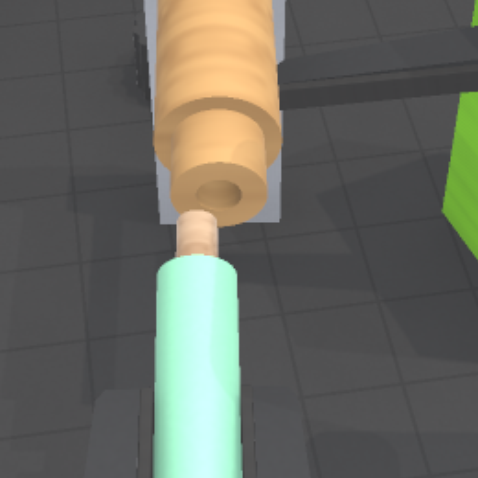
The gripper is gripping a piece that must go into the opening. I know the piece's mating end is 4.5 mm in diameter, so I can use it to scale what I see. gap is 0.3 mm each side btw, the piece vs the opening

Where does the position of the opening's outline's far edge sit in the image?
(219, 210)
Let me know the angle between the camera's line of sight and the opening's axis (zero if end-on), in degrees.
49 degrees
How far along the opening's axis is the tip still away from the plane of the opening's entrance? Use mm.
3.4 mm
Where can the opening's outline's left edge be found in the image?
(195, 195)
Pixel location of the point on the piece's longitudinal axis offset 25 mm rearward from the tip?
(197, 434)
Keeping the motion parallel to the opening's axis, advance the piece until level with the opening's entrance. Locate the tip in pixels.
(196, 198)
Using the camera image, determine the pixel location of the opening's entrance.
(218, 195)
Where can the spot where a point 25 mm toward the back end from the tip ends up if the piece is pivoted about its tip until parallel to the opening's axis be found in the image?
(197, 422)
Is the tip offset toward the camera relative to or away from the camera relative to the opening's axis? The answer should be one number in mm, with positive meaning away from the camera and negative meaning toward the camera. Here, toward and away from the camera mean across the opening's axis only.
0.4
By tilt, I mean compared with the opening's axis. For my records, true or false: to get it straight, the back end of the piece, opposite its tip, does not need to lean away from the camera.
True
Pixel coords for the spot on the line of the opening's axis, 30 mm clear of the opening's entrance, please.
(224, 434)
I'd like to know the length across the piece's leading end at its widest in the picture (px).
41 px
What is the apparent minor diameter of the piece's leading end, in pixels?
23 px
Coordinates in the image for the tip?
(196, 221)
